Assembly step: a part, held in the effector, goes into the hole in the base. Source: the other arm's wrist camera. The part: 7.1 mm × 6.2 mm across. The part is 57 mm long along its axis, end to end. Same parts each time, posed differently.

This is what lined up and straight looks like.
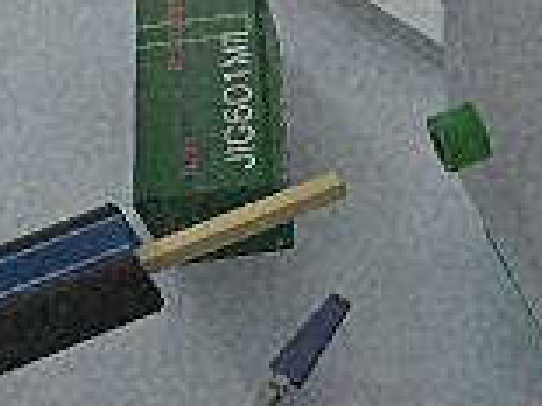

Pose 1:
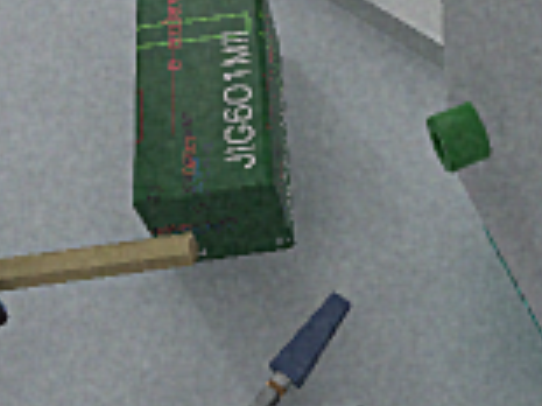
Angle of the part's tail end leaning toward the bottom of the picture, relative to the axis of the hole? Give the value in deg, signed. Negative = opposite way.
-14

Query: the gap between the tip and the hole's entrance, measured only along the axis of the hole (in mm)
57 mm

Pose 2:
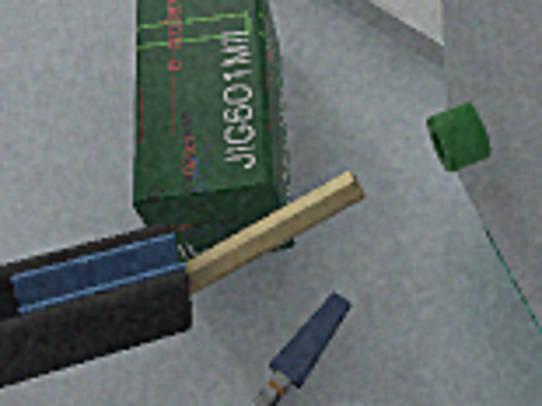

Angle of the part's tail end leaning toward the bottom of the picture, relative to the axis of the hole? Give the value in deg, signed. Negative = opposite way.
8

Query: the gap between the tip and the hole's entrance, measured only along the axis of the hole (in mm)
19 mm

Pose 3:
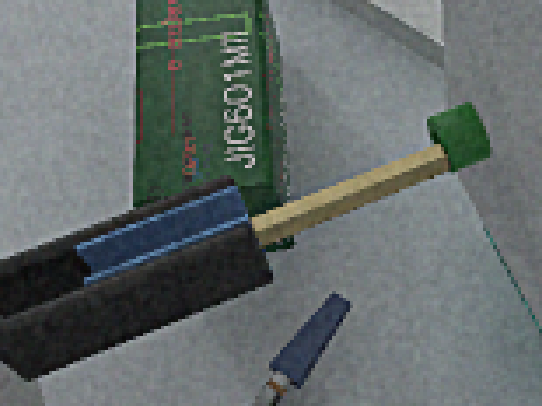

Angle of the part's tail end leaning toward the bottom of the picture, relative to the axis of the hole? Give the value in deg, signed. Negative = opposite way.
0

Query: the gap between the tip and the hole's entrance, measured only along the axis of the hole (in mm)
0 mm

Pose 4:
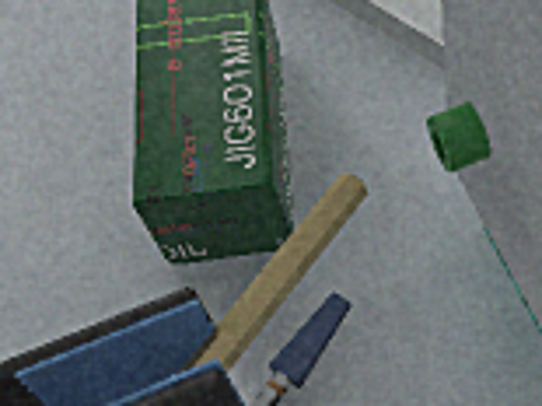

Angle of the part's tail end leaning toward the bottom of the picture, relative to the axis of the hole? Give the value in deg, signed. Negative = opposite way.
27

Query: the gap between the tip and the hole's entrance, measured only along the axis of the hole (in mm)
21 mm

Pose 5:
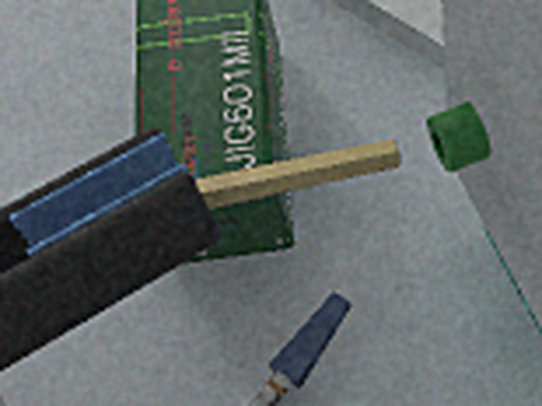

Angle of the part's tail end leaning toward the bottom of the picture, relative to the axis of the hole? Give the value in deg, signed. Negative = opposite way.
-9

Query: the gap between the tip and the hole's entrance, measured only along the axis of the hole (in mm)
9 mm

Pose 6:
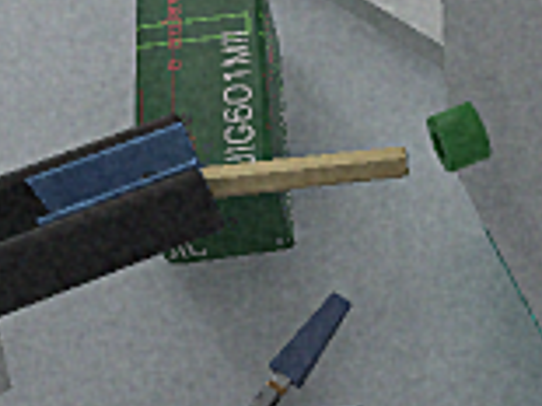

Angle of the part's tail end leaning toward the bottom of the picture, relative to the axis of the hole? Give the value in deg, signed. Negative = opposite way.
-15

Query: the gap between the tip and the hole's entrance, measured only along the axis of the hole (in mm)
8 mm

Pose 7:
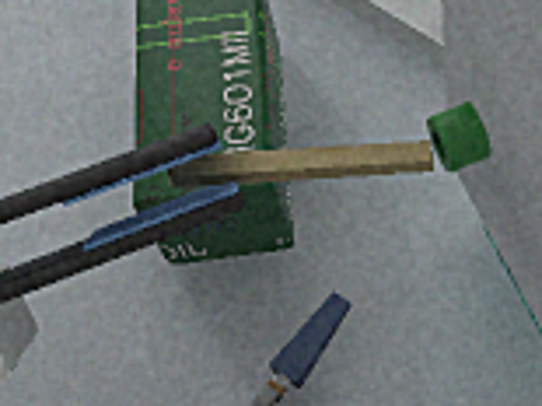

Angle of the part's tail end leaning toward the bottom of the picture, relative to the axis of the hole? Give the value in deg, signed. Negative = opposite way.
-18

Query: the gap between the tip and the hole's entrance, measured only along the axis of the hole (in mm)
2 mm
